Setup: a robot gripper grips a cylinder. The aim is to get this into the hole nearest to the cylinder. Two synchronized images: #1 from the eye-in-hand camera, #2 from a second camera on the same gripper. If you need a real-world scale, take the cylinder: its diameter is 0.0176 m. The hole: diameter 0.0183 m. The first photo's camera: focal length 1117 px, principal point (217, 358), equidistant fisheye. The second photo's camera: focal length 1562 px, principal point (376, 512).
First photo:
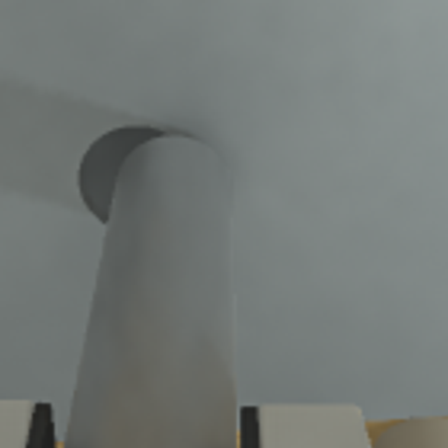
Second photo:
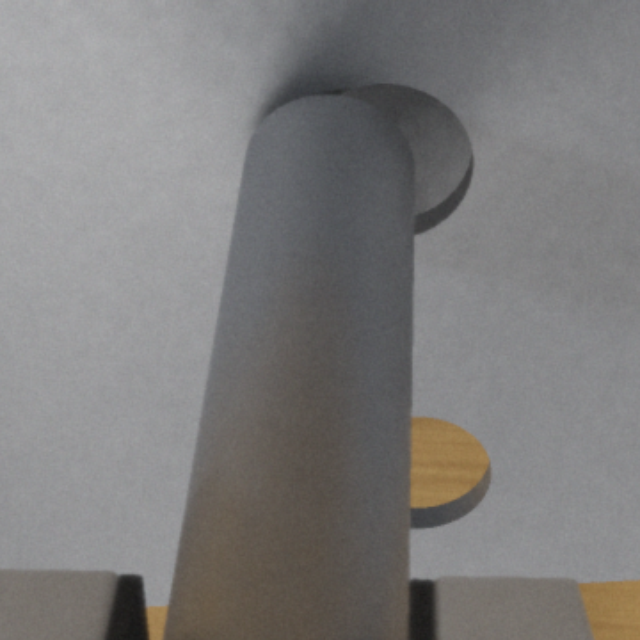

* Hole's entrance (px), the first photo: (137, 181)
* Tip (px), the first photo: (173, 189)
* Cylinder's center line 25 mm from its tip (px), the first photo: (166, 267)
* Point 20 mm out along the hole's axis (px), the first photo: (126, 239)
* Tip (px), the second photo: (329, 173)
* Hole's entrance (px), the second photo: (385, 164)
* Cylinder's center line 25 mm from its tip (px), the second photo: (316, 316)
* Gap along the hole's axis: 2.4 mm
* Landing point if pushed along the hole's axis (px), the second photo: (330, 161)
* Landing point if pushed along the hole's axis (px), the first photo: (174, 183)
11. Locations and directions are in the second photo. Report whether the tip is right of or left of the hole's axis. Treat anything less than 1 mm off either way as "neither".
Left
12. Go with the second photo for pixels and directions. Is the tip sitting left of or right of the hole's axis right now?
Left
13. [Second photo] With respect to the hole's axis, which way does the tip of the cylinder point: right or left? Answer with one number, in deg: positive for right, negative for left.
0.6
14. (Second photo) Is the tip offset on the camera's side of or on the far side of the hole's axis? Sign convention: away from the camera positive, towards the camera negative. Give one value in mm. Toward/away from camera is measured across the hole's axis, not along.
-0.1
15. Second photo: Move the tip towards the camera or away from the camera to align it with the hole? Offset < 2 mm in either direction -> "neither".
neither
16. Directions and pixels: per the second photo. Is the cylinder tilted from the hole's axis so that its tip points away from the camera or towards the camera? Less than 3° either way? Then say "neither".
neither
